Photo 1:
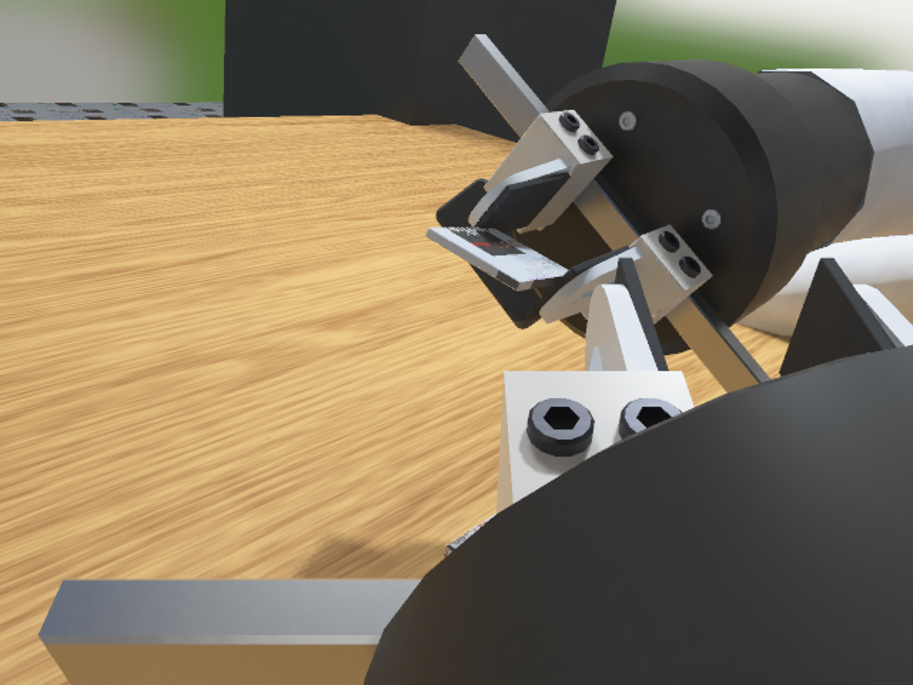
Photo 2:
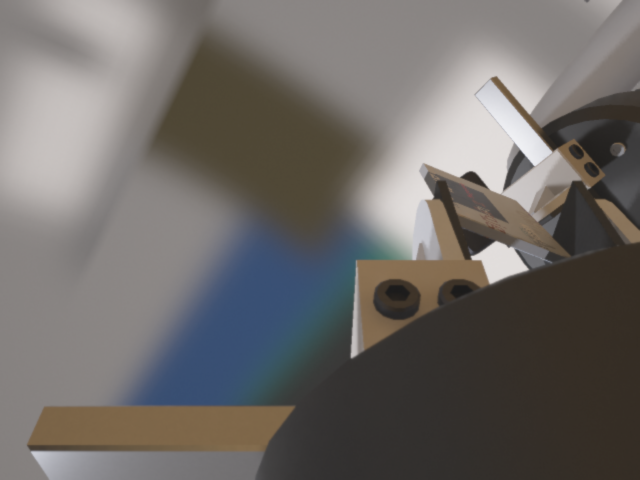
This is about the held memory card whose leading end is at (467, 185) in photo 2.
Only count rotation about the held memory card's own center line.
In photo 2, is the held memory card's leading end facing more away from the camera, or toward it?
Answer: Away
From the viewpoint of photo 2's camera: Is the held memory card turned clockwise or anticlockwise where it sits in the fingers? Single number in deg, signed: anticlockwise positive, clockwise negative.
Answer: -22
